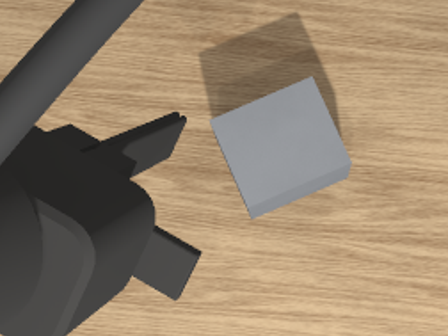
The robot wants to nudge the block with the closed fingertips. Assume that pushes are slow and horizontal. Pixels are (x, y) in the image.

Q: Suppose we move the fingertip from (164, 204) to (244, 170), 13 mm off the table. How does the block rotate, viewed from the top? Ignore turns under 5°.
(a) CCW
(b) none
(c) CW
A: b

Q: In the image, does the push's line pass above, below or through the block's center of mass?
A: Through it

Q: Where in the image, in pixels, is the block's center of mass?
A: (280, 150)

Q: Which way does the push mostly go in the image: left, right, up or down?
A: right
